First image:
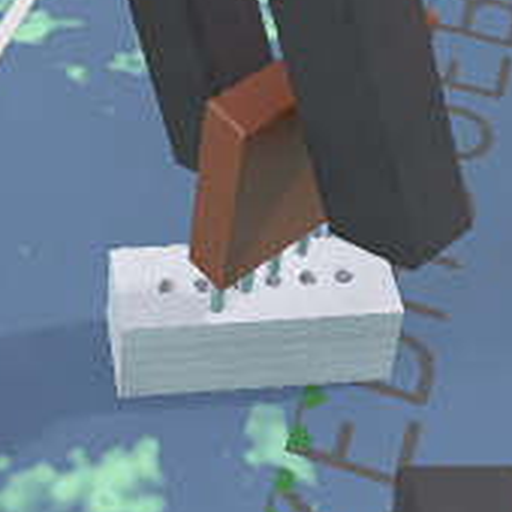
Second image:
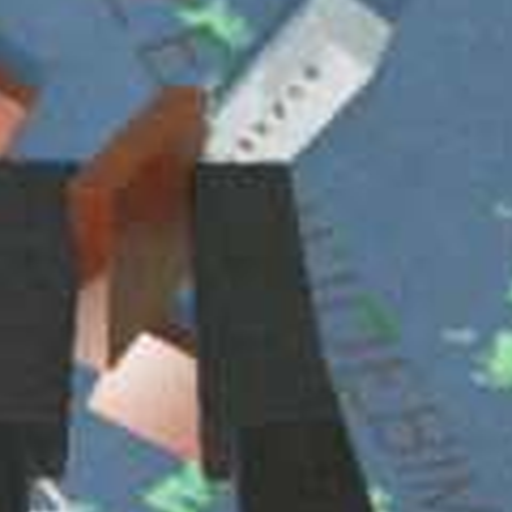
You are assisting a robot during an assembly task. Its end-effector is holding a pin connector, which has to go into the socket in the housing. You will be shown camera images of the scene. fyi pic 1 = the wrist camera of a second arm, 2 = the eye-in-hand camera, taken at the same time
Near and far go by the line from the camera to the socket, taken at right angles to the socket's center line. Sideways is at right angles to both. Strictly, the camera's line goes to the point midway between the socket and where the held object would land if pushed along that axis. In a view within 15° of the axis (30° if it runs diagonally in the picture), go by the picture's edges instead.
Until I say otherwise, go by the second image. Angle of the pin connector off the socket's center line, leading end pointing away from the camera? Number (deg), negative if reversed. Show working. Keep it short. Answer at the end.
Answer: Leading end at (211, 143)
20 mm back along its center line: (128, 240)
If it were straight, that would be at (142, 252)
The difference has a component of 2.6 px nearer to the camera
At about 6.98 px/mm, that's 2.6 / 6.98 = 0.4 mm
Its rear end leans asin(0.4 / 20) = 1° that way, so its leading end points further from the camera
Answer: 1

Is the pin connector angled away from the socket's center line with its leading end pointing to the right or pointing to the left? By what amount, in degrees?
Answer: Right, 5°

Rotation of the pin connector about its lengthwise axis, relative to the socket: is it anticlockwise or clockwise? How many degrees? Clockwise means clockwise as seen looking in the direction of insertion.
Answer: Anticlockwise, 32°
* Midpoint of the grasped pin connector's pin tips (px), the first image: (287, 259)
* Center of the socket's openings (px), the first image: (254, 280)
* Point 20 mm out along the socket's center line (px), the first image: (273, 134)
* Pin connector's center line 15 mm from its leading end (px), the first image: (306, 157)
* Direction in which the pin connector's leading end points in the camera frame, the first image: [-0.02, 0.74, 0.67]
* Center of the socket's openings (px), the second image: (269, 120)
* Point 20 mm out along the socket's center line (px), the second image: (211, 223)
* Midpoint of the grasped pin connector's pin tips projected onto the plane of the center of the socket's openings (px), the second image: (233, 106)
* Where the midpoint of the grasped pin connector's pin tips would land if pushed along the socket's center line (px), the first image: (279, 313)

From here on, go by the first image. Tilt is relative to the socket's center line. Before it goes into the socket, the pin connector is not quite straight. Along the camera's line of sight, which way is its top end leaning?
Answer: Toward the camera

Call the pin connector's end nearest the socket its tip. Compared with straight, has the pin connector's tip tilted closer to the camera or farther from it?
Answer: Farther from the camera.
